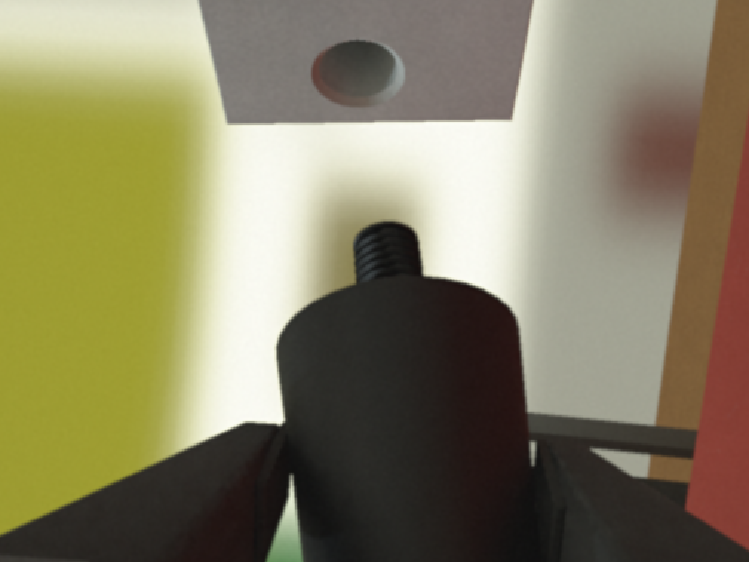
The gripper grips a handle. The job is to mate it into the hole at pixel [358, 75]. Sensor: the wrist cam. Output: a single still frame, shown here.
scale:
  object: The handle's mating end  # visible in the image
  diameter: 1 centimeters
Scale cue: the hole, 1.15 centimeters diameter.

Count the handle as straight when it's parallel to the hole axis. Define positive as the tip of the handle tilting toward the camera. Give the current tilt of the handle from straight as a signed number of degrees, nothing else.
-5.2
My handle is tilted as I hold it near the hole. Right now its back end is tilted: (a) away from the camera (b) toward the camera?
b
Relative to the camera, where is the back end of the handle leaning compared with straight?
Toward the camera
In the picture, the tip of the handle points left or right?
left
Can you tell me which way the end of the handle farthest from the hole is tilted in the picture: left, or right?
Right
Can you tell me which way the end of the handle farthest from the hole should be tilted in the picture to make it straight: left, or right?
Left
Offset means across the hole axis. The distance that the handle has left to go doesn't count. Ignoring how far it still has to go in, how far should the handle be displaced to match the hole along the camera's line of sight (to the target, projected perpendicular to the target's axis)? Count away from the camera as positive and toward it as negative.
-13.3 mm
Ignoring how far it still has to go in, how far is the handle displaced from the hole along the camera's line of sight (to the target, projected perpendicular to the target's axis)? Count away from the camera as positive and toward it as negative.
+13.3 mm
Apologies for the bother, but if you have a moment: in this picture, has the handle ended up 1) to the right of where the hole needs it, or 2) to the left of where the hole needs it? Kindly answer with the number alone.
1
